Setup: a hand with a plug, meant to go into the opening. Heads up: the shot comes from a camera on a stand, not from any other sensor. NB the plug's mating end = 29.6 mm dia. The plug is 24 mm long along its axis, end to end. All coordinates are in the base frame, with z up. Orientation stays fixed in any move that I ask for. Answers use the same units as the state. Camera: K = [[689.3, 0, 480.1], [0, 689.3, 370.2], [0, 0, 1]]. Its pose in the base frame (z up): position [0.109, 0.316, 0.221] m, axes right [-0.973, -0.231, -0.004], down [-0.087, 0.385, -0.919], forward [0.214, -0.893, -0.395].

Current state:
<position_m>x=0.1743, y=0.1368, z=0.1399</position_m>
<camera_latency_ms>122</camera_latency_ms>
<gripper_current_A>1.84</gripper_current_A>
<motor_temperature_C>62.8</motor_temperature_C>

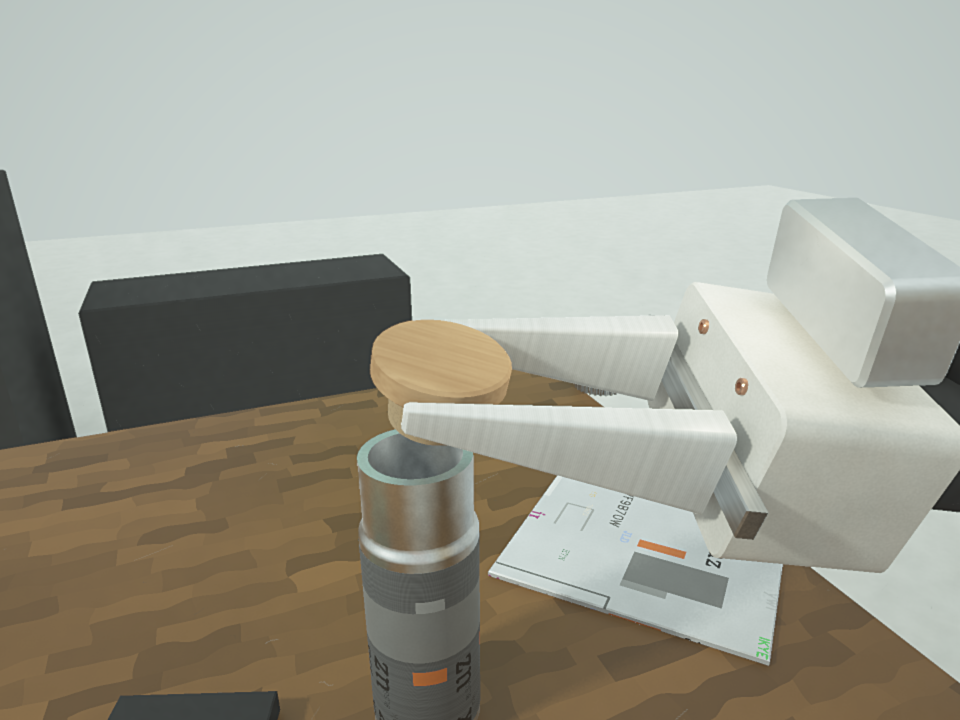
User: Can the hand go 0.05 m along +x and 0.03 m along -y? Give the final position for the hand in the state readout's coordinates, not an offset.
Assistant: x=0.2243, y=0.1068, z=0.1399
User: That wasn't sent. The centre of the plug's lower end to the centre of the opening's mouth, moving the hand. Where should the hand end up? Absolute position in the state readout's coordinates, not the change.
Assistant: x=0.1796, y=0.1393, z=0.1274
